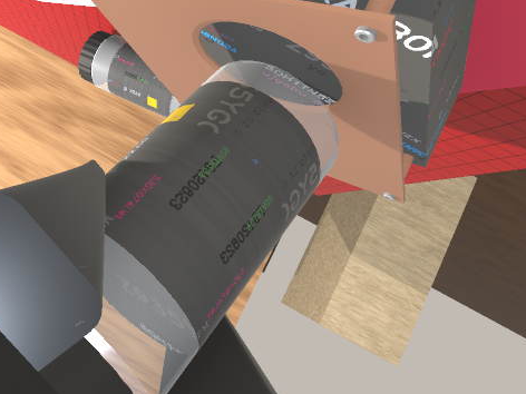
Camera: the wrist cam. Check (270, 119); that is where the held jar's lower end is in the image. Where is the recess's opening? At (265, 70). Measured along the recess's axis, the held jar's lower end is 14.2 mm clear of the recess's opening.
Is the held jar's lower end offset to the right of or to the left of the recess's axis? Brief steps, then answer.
Leading end at (270, 119), recess at (265, 70)
Gap along the axis ≈ 14.2 mm
Pushed straight in, it lands at (290, 80)
Its miss has a component of 27.1 px right
Scale that way ≈ 3.3 px/mm
Offset = 27.1 / 3.3 = 8.2 mm
Answer: right

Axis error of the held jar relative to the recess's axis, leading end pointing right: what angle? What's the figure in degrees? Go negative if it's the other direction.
12

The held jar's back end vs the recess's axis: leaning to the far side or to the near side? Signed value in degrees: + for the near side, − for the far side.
23
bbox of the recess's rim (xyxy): [197, 24, 341, 109]
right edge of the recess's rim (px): (337, 103)
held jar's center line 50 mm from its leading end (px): (167, 235)
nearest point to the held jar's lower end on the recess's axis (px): (245, 109)
